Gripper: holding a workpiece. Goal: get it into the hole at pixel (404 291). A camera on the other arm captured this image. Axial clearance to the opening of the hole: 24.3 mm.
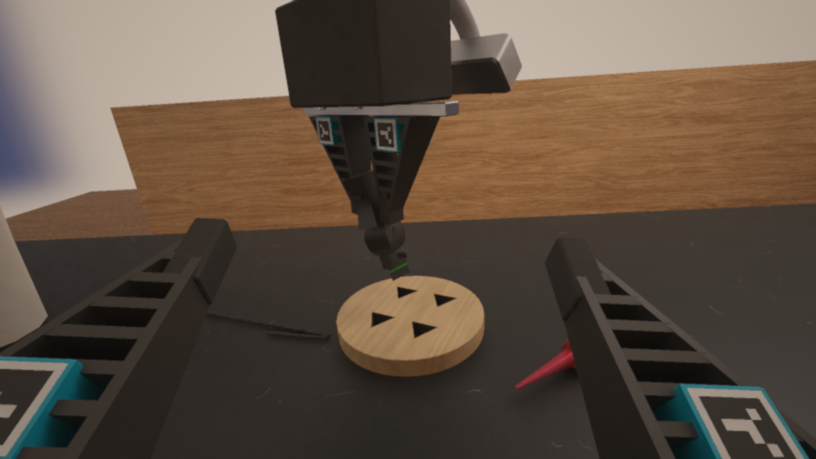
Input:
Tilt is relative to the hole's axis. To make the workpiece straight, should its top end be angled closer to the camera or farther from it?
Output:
It should be angled closer to the camera.

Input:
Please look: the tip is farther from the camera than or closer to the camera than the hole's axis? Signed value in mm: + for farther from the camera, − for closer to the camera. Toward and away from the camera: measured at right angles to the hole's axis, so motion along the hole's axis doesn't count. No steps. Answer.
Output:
-21

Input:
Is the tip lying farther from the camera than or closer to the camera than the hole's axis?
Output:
closer

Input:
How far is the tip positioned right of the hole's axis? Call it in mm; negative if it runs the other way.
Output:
-3

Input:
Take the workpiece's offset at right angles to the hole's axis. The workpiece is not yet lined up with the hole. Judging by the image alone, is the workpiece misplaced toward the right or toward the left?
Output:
Toward the left

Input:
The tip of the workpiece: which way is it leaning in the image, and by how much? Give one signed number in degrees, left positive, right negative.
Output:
-13°

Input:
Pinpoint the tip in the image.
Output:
[398, 275]

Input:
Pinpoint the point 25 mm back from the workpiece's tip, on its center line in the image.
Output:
[386, 240]

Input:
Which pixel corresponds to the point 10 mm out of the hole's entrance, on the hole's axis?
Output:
[403, 279]

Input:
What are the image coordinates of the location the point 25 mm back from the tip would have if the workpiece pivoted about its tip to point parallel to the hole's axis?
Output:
[395, 240]

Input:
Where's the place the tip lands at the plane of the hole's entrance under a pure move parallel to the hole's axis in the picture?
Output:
[401, 307]
